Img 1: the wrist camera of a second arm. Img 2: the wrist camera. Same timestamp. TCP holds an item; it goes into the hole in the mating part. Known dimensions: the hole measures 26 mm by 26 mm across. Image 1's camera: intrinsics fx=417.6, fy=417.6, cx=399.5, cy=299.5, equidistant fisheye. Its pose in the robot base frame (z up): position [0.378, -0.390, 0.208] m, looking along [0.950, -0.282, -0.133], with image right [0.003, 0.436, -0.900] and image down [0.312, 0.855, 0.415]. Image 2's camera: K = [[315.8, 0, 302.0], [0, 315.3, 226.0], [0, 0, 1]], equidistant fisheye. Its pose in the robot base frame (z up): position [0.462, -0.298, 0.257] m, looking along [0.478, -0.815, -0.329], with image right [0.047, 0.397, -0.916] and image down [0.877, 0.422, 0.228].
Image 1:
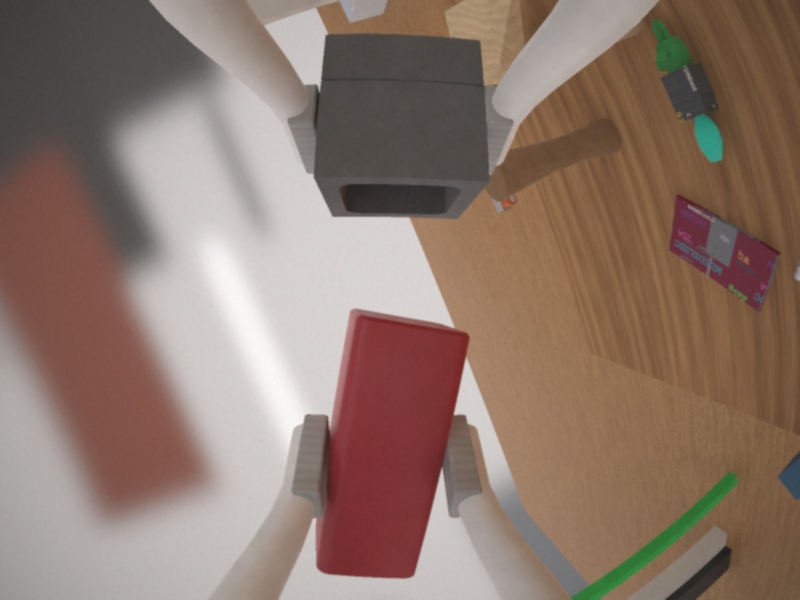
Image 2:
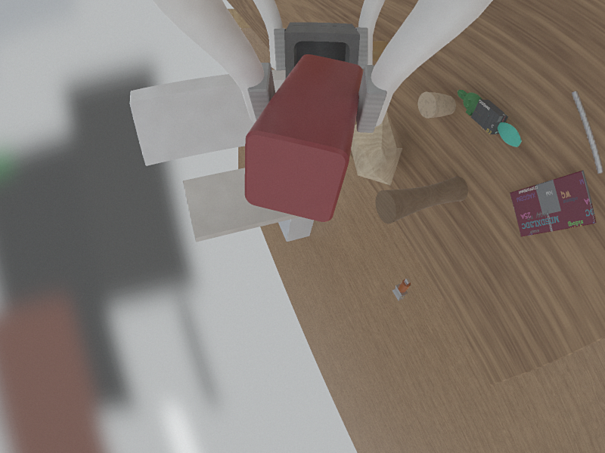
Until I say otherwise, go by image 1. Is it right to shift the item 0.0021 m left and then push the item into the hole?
No. Tilt the item's tail end 10° right and 2° toward the camera, pivoting on its tip. Roll it 8° counterclockwise, as seen from its tail end. Then make that move, and push it straight in.

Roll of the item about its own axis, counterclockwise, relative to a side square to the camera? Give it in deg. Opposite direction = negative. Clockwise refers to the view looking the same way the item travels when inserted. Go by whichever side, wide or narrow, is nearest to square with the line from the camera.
-12

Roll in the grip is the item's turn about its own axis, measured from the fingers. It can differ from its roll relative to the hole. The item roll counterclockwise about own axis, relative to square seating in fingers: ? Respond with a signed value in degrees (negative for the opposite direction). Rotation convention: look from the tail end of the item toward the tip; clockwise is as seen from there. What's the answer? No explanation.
-8
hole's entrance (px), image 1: (398, 200)
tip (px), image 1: (406, 319)
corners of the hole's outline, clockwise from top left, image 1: (337, 183), (464, 186), (444, 215), (346, 213)
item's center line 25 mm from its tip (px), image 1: (386, 424)
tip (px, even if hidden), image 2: (327, 86)
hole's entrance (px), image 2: (321, 67)
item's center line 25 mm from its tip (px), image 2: (317, 113)
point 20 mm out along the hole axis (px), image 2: (322, 80)
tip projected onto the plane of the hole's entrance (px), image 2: (325, 67)
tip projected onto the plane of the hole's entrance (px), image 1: (407, 201)

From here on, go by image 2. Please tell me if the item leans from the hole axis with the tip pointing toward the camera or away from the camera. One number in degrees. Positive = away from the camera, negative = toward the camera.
-2
